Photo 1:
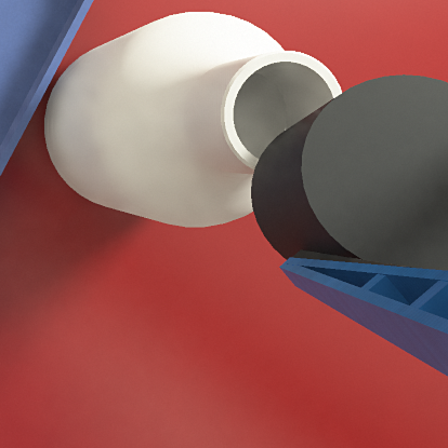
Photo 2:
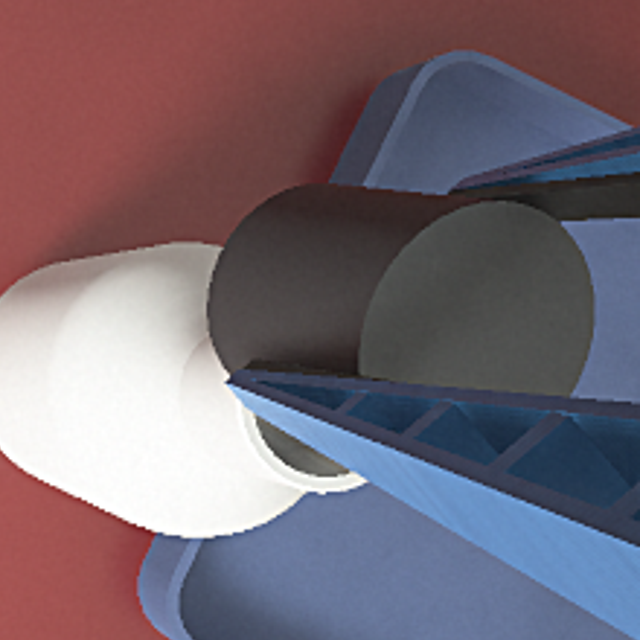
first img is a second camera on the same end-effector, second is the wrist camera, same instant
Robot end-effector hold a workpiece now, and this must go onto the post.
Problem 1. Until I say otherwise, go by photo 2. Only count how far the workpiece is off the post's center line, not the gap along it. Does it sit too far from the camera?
No.
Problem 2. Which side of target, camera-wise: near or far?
Near.
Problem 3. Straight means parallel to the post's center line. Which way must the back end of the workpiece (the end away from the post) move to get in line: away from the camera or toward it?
Toward it
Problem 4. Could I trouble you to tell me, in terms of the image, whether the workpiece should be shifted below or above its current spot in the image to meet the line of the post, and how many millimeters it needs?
Below, 16 mm
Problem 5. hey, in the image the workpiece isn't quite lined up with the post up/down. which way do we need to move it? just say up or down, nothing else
down
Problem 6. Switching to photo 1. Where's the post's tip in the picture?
[284, 113]
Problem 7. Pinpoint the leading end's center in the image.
[338, 196]
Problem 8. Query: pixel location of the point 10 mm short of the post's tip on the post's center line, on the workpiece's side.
[313, 111]
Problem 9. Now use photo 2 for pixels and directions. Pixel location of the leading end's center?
[306, 295]
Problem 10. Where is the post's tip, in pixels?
[323, 406]
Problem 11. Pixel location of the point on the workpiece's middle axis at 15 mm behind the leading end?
[397, 317]
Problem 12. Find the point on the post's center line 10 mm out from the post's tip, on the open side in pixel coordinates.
[368, 412]
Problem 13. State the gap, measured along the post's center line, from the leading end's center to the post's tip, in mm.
8
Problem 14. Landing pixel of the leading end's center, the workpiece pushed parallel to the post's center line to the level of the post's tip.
[275, 296]
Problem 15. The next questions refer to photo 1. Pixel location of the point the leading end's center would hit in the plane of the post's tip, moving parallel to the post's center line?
[314, 194]
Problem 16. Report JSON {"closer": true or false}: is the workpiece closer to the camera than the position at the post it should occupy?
{"closer": false}
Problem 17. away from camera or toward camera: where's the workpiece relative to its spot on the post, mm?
away from camera, 7 mm
